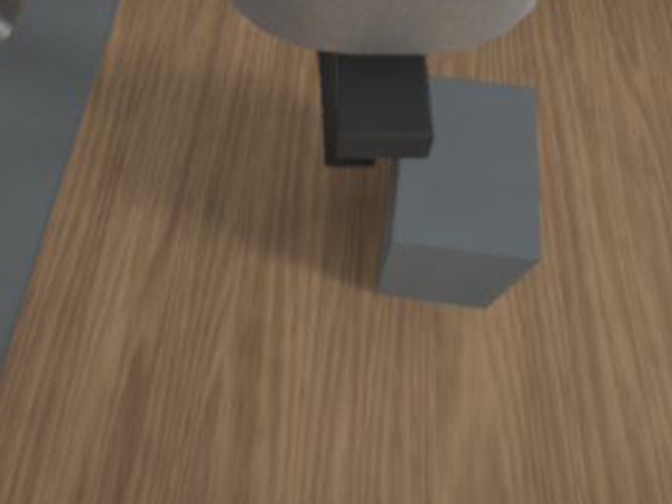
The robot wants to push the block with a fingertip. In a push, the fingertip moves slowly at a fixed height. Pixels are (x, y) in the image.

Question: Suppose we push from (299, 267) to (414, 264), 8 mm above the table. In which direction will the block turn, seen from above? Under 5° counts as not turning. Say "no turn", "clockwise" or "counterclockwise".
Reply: counterclockwise
